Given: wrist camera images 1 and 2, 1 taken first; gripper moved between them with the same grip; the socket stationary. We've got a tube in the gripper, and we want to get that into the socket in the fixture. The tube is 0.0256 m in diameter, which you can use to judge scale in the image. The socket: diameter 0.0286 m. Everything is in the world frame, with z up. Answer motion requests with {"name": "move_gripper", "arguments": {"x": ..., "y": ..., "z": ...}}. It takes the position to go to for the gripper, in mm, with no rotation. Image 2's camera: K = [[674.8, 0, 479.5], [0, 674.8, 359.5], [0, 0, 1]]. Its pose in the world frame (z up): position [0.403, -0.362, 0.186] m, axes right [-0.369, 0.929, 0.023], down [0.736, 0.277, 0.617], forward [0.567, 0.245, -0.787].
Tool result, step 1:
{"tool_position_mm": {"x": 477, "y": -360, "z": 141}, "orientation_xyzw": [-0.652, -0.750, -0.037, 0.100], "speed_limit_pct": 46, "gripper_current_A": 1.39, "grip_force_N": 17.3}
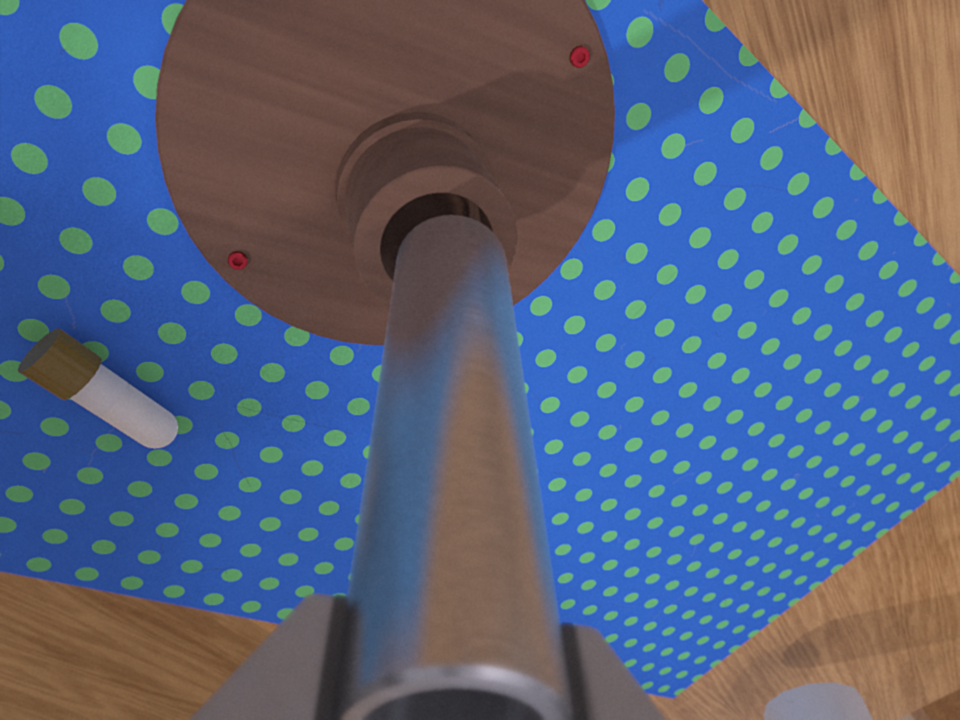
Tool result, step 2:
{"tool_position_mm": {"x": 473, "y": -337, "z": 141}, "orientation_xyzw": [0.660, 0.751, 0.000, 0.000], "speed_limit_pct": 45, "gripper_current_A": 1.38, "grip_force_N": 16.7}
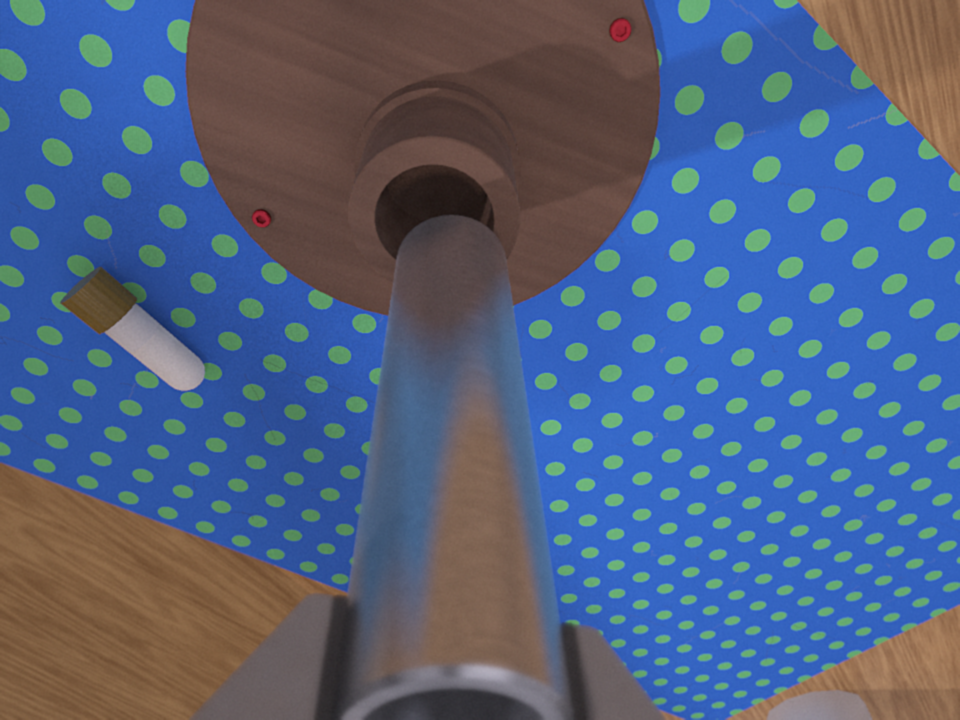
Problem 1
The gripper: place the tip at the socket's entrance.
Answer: {"name": "move_gripper", "arguments": {"x": 468, "y": -343, "z": 131}}

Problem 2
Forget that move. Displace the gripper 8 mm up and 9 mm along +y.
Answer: {"name": "move_gripper", "arguments": {"x": 473, "y": -328, "z": 149}}

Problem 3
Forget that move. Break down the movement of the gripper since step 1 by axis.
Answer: {"x": -4, "y": 23, "z": 0}
